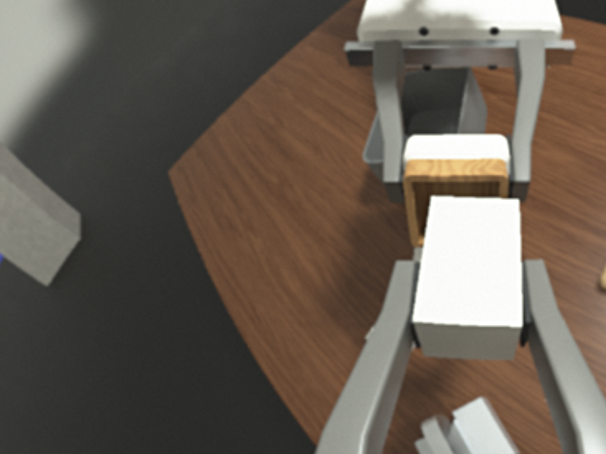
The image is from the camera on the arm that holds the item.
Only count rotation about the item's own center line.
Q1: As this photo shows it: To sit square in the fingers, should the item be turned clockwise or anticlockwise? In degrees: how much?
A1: 0°
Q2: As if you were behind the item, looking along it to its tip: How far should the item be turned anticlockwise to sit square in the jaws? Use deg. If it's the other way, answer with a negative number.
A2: 0
